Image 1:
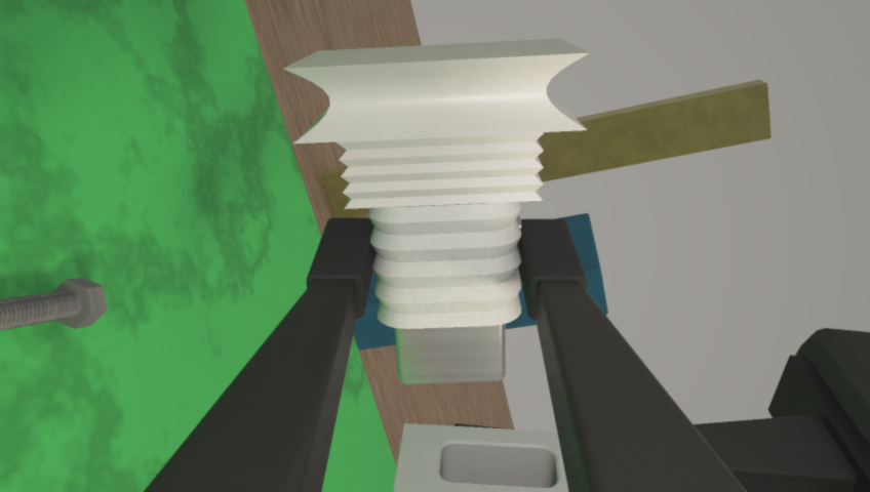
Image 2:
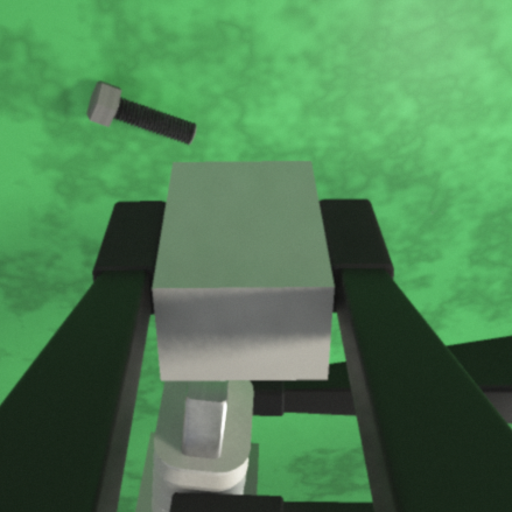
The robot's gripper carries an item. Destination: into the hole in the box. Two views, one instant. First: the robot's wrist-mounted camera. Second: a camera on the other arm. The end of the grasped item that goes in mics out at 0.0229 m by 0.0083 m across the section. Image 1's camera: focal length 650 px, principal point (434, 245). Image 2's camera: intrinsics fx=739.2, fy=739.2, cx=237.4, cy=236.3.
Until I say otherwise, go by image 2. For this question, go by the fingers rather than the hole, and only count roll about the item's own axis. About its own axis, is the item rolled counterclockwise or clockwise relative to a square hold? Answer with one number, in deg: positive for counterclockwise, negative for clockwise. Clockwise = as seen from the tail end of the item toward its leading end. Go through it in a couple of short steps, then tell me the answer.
Across its leading end, its midline runs from (192, 358) to (230, 362)
Square in the fingers, that would run from (192, 358) to (230, 362)
So it's rolled about 0°
Final answer: 0
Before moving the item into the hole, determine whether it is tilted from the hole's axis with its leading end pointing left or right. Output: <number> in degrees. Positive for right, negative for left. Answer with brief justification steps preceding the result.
Leading end at (211, 360)
30 mm back along its center line: (202, 452)
If it were straight, that would be at (215, 459)
The difference has a component of 13.1 px left
At about 4.36 px/mm, that's 13.1 / 4.36 = 3.0 mm
Its tail end leans asin(3.0 / 30) = 6° that way, so its leading end points right
Final answer: 6
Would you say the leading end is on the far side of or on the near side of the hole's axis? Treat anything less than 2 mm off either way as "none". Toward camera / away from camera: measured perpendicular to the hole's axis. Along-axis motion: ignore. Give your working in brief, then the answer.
Image 2: leading end at (211, 360), hole at (231, 312)
Image 1: leading end at (452, 372), hole at (498, 462)
Let g be the gap along the axis, d the offset away from image 2's camera, and s the offset to the right in image 2
s ≈ -4.2 mm
In image 2 it looks 9.8 mm out along the axis: 0.78 g - 0.62 d - 0.01 s = 9.8
In image 1 it looks -11.2 mm across the axis (right is positive): -1.0 d + 0.02 s = -11.2
Solving: g = 21.3 mm, d = 11.1 mm
Final answer: Far side
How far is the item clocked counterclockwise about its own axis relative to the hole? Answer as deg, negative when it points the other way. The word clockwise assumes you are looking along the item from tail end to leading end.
3
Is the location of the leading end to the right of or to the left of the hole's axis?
Left
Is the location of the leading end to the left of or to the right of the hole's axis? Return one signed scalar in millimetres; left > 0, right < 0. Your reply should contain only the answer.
4.2
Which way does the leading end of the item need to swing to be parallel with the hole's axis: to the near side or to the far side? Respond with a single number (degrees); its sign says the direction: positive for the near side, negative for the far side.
-4
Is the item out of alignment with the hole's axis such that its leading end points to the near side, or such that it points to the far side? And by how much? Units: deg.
4° to the near side
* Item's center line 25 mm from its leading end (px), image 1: (447, 267)
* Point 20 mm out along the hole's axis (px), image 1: (502, 394)
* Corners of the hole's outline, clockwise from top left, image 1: (442, 441), (554, 447), (559, 486), (438, 479)
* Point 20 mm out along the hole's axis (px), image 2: (233, 393)
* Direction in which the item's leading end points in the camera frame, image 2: [0.09, -0.80, -0.59]
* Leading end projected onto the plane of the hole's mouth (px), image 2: (207, 276)
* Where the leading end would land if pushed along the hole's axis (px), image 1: (451, 444)
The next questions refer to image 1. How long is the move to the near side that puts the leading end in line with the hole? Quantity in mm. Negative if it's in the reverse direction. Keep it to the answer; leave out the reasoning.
4.6
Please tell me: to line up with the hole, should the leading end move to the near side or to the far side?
Near side
